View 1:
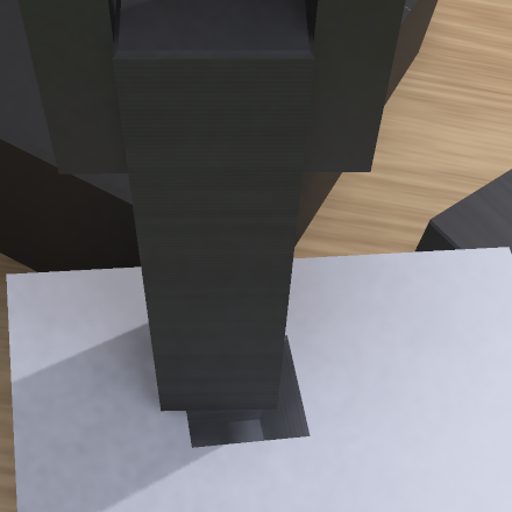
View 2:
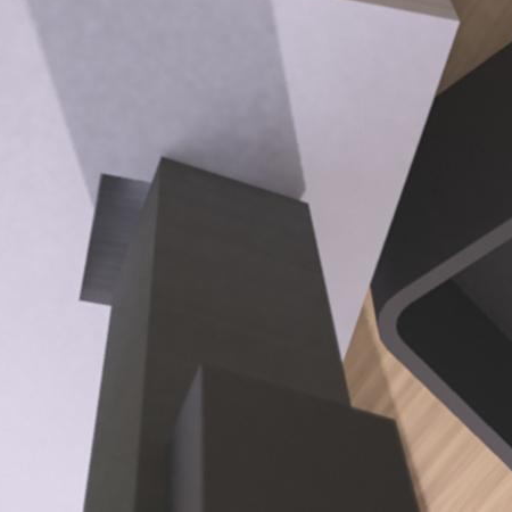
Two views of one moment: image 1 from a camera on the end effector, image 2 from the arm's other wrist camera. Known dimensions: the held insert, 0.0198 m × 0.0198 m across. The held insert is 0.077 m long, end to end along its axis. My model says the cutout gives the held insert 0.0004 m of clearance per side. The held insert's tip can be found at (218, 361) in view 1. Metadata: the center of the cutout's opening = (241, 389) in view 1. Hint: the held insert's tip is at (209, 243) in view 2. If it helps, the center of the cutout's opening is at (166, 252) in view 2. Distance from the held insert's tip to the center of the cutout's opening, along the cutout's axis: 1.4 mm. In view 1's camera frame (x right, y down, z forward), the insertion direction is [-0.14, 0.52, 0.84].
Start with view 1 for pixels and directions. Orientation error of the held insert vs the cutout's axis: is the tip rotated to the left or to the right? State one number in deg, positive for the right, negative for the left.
6

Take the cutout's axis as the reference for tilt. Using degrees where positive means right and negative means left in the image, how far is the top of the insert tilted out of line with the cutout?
-6°

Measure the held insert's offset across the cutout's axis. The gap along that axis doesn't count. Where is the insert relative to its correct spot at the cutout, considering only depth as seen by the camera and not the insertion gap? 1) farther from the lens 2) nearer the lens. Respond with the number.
1

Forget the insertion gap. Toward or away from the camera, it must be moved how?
Toward the camera

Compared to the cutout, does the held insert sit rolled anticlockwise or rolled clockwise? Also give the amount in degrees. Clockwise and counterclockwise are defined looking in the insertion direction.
clockwise, 8°

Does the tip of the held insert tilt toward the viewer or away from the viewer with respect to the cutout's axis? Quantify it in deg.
away, 2°

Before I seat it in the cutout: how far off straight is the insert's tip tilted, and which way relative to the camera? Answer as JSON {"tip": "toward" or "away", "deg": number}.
{"tip": "away", "deg": 2}

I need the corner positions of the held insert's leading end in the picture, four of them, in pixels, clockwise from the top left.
(166, 317), (269, 316), (273, 407), (164, 409)

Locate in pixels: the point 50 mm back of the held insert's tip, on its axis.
(215, 167)

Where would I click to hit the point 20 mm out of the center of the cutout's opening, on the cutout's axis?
(258, 327)

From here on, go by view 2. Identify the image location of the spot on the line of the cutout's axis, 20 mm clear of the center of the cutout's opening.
(157, 349)

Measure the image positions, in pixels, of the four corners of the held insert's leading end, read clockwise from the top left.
(164, 159), (302, 203), (251, 321), (119, 282)

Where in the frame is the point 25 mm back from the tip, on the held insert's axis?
(211, 348)

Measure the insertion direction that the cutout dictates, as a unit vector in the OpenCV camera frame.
[0.03, -0.53, 0.85]

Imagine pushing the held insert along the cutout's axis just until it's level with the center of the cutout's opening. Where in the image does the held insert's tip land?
(209, 237)

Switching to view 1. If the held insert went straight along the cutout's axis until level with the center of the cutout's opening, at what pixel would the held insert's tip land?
(217, 365)

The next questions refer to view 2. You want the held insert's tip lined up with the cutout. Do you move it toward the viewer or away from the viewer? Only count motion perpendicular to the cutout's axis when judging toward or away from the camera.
away

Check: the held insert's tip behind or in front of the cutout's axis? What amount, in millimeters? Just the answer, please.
in front, 2.8 mm
